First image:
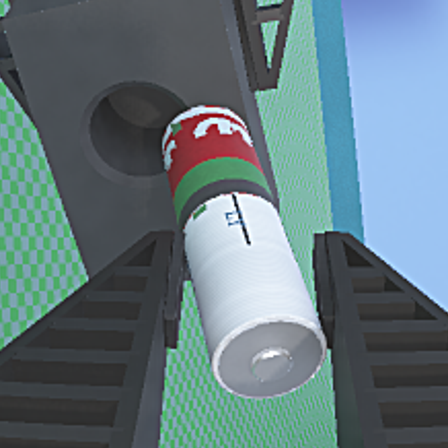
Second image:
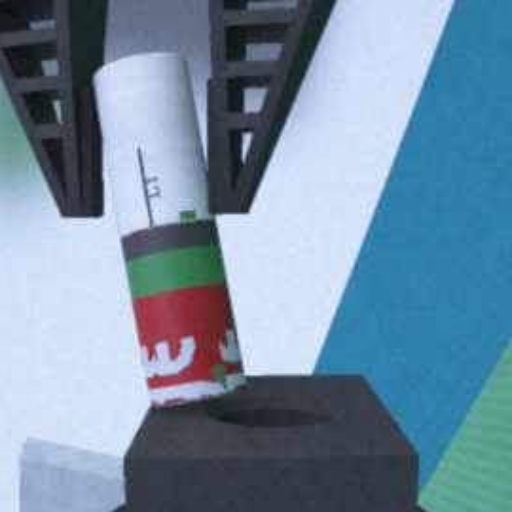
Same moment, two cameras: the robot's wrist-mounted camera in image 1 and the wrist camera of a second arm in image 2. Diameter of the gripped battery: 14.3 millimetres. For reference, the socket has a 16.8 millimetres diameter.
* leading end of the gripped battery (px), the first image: [205, 142]
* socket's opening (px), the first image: [138, 136]
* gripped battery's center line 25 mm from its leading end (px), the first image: [232, 236]
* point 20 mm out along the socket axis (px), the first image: [123, 197]
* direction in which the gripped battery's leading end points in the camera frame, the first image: [-0.19, -0.49, 0.85]
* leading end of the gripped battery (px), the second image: [199, 397]
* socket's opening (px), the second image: [273, 411]
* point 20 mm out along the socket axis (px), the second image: [272, 270]
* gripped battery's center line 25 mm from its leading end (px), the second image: [168, 229]
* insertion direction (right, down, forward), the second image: [0.01, 0.98, 0.20]
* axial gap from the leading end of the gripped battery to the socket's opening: 1.6 mm
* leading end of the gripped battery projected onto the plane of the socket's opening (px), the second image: [199, 408]
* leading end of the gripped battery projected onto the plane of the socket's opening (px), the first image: [205, 138]
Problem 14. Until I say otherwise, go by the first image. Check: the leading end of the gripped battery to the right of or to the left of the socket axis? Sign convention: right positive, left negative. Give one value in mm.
+10.9
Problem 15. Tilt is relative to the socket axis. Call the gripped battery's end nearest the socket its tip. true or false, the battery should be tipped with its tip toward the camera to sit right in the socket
false
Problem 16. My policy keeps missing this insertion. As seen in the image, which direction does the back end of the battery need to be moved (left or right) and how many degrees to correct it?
Left, 12 degrees
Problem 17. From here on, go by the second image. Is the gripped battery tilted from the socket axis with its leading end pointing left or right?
right
